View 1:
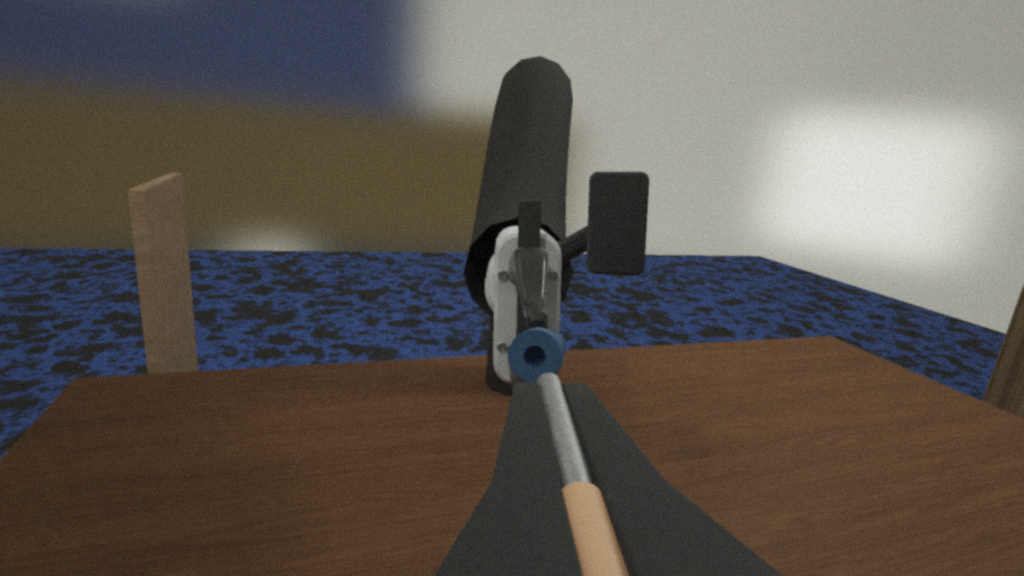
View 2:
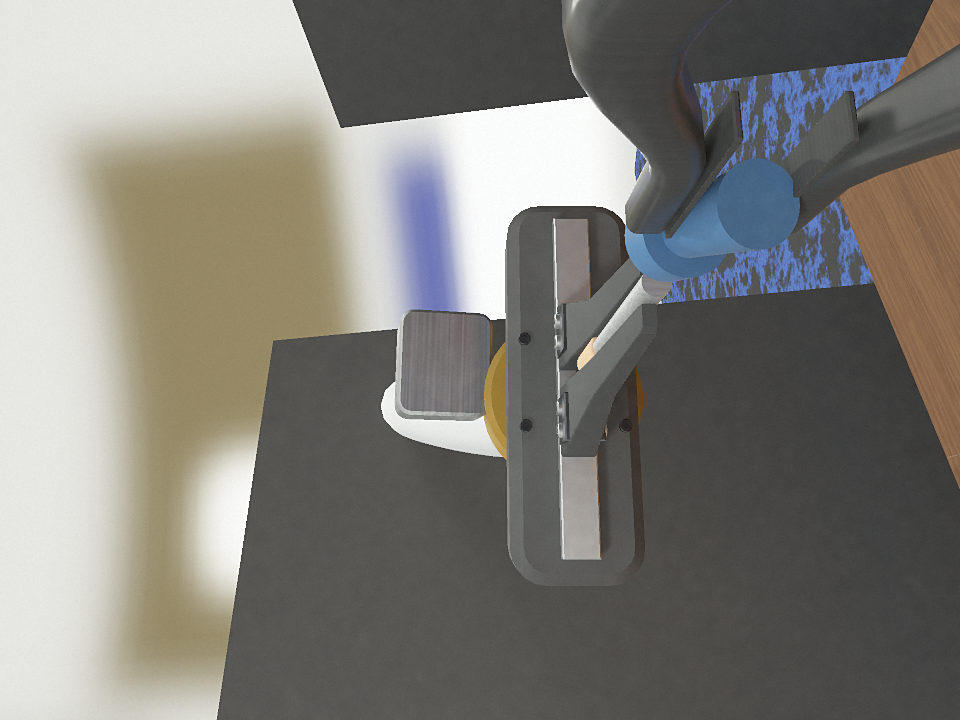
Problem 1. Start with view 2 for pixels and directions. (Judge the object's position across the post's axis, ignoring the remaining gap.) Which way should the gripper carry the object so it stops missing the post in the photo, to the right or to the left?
It should carry it to the right.

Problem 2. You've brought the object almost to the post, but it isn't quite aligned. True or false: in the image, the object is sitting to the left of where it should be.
True

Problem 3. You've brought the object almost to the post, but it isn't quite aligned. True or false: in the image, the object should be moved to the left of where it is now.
False

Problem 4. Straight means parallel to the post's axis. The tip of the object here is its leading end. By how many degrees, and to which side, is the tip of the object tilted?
10° to the left

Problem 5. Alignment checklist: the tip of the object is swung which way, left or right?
left

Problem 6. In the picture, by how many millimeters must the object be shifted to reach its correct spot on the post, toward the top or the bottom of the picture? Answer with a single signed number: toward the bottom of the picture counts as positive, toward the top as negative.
+3 mm

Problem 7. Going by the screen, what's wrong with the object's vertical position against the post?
It's high

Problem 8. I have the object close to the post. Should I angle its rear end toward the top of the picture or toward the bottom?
Top

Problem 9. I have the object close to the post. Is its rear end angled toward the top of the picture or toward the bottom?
Bottom
